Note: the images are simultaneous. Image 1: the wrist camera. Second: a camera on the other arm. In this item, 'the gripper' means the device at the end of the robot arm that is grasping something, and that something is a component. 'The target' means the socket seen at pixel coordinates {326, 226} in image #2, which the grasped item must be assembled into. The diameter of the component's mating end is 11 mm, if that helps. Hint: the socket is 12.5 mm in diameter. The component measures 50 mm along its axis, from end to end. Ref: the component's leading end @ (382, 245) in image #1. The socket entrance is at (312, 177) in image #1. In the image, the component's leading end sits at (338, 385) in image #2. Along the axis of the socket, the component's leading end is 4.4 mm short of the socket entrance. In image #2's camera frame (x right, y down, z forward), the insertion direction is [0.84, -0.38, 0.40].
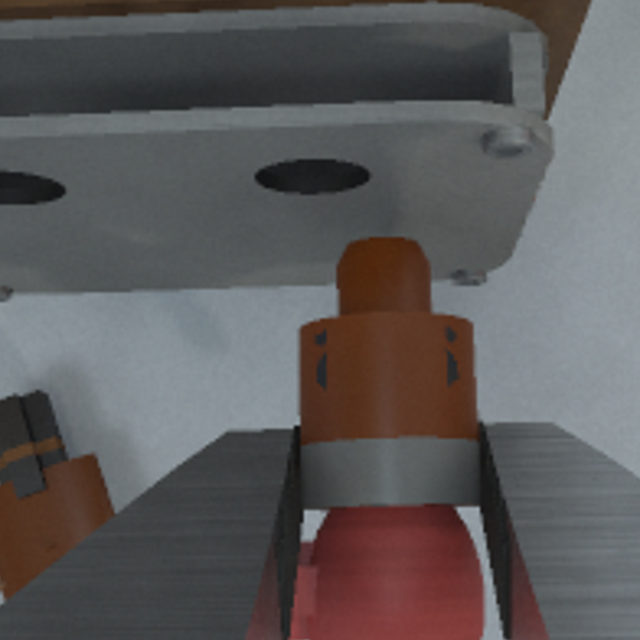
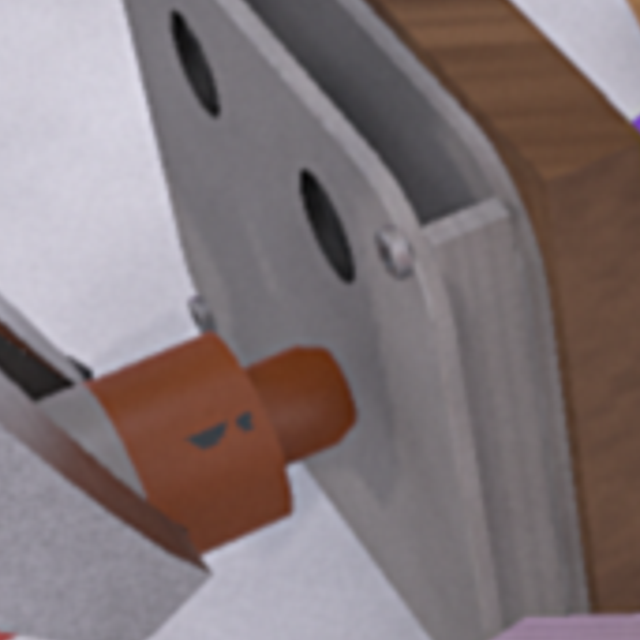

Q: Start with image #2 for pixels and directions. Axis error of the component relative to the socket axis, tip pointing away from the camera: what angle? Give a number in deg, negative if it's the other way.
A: 0

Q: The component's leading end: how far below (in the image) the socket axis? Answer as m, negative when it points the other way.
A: +0.0152

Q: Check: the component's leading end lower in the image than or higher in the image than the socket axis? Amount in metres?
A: 0.0152 m lower

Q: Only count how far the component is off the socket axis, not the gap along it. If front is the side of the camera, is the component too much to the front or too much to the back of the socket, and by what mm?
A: Too much to the back, 3.9 mm.

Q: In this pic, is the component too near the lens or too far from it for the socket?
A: Too far
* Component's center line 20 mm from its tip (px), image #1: (388, 414)
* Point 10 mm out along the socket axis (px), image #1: (314, 267)
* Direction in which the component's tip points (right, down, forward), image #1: [-0.02, -0.98, 0.21]
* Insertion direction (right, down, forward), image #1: [-0.02, -0.98, 0.21]
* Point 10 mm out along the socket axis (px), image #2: (234, 264)
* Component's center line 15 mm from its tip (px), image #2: (201, 444)
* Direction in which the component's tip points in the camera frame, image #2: [0.84, -0.38, 0.40]
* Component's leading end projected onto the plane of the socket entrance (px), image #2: (377, 368)
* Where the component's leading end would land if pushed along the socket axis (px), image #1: (381, 210)
